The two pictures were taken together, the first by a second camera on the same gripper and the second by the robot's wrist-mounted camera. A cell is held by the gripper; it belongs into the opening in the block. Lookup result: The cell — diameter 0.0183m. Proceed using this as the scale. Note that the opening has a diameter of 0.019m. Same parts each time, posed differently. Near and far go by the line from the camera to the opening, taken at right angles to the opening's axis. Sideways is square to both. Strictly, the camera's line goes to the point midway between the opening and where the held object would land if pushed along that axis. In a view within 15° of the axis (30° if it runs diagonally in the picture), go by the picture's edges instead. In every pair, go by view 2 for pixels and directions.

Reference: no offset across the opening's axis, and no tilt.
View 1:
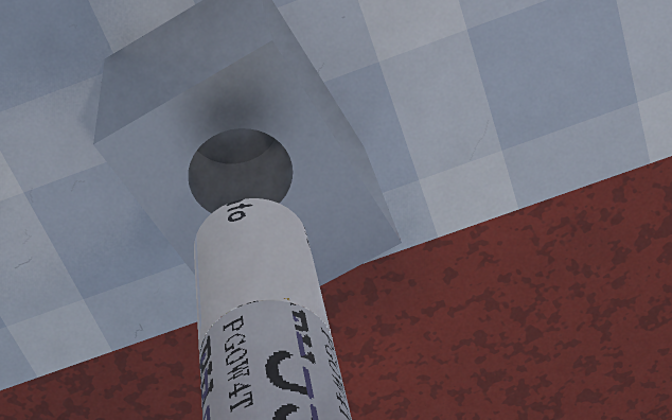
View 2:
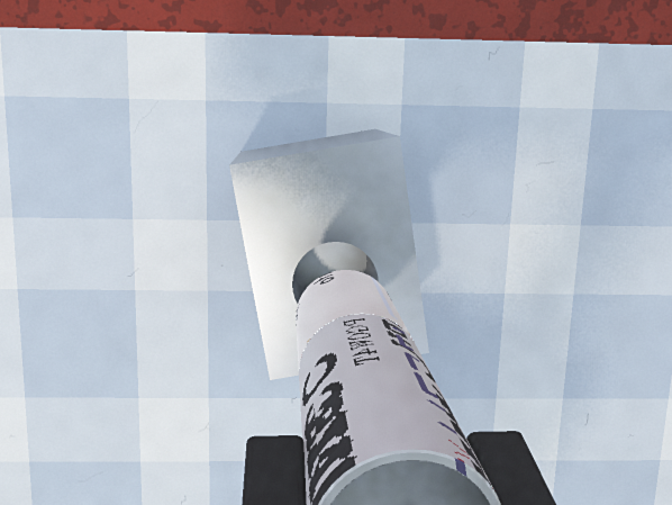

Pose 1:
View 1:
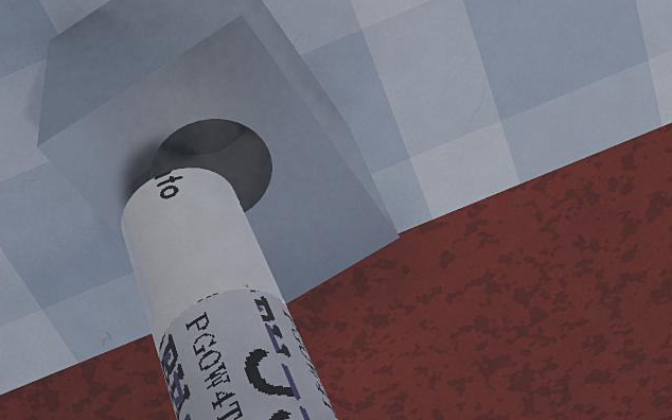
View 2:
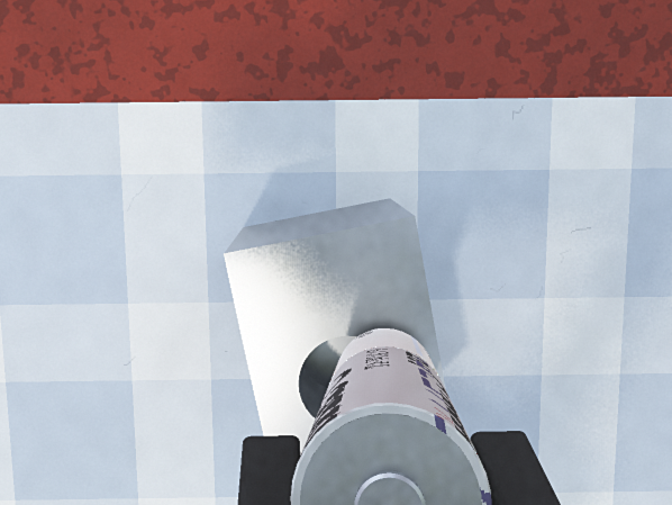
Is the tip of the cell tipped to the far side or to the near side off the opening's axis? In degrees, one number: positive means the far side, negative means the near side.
11
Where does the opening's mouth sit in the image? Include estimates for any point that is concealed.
[347, 383]
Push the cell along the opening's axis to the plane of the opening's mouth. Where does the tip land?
[383, 370]
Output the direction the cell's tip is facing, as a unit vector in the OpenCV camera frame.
[0.10, 0.03, 0.99]

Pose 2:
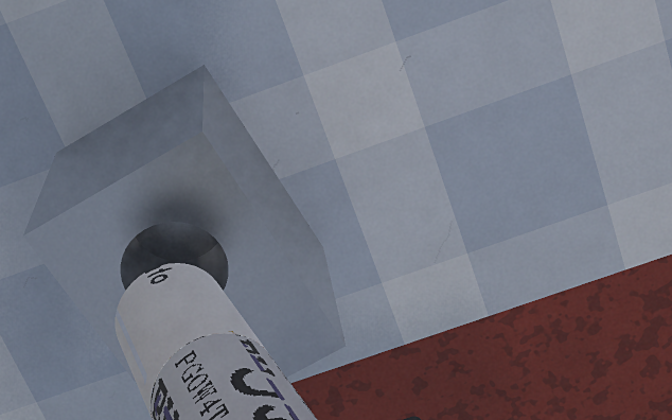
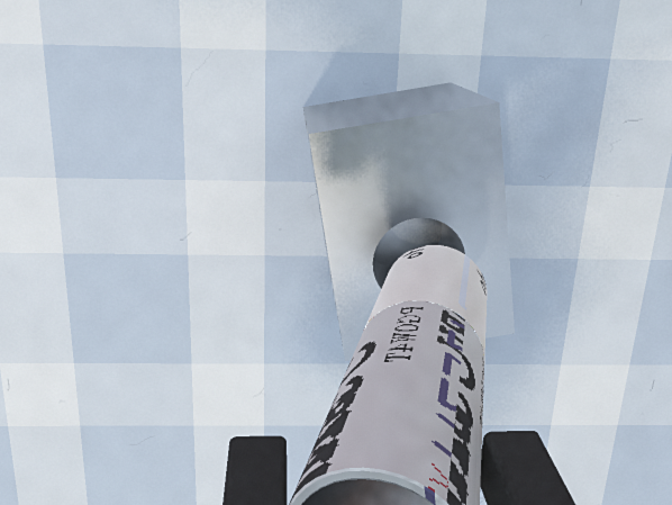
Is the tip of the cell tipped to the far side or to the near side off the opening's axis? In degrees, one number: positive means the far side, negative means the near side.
9
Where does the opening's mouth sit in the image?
[419, 262]
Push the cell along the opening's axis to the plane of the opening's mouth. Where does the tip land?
[419, 262]
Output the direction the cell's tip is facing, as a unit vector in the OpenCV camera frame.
[0.26, -0.30, 0.92]

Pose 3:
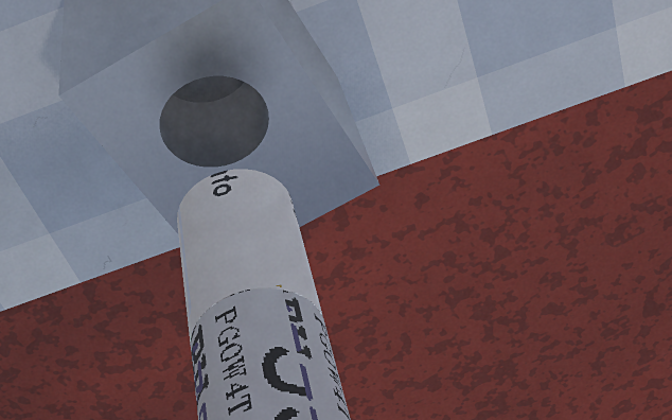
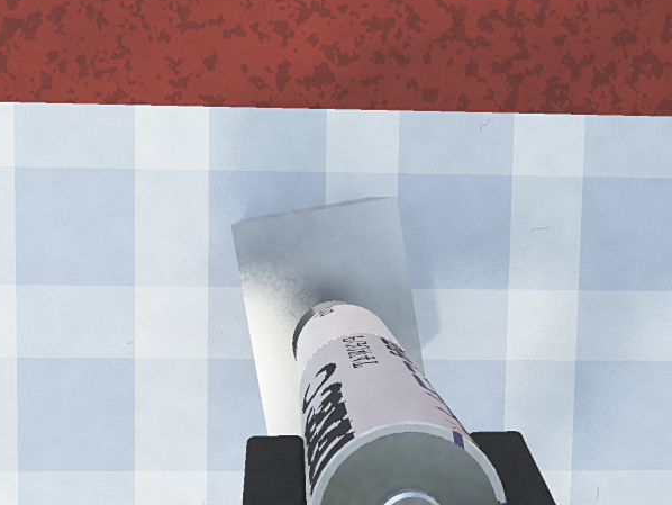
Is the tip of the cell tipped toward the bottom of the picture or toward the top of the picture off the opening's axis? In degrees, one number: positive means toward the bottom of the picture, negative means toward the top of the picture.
0
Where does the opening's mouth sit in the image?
[335, 343]
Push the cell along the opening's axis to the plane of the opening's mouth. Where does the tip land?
[335, 329]
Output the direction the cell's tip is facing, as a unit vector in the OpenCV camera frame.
[-0.04, -0.06, 1.00]

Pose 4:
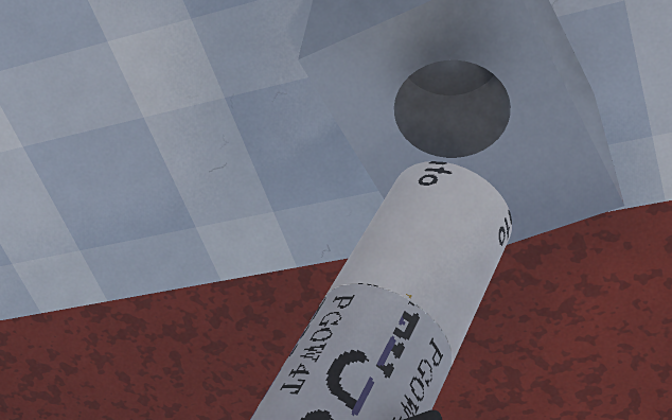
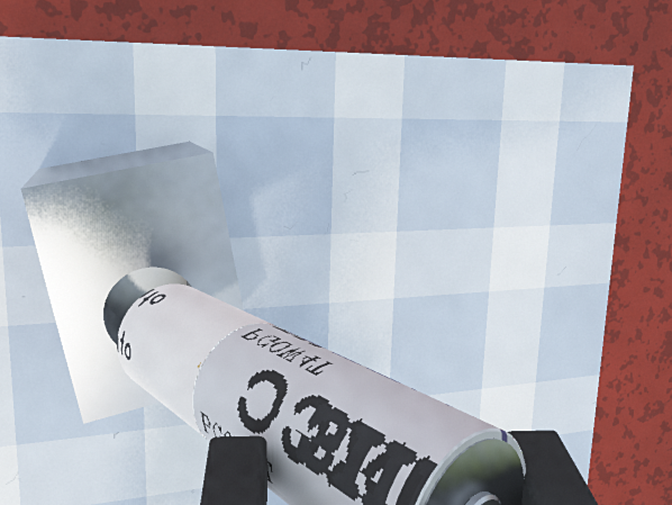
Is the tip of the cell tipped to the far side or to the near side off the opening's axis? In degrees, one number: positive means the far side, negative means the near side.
-4
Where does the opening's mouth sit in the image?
[151, 312]
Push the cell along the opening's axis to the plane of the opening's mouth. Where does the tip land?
[157, 298]
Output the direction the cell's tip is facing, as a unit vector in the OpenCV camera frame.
[-0.62, -0.16, 0.77]

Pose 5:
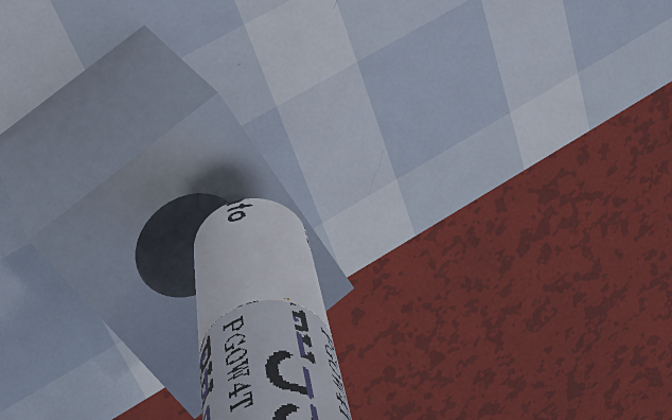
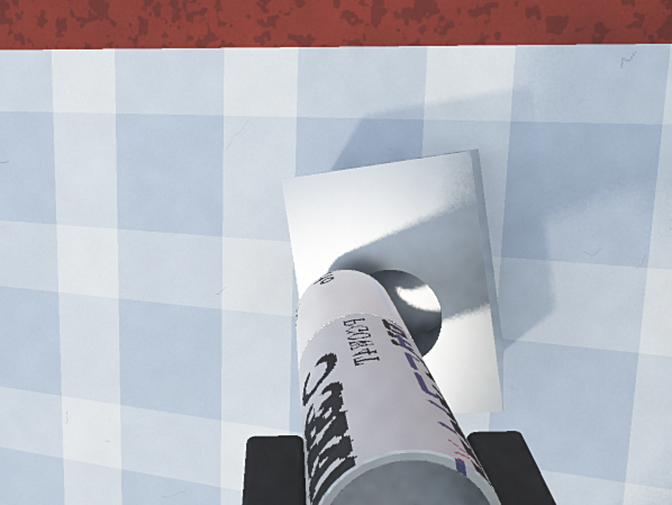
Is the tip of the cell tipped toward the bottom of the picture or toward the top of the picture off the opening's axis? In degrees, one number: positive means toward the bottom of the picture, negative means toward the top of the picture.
-3
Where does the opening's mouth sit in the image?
[392, 318]
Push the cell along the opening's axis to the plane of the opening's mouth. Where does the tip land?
[352, 308]
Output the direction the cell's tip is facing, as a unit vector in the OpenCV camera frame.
[-0.04, -0.20, 0.98]
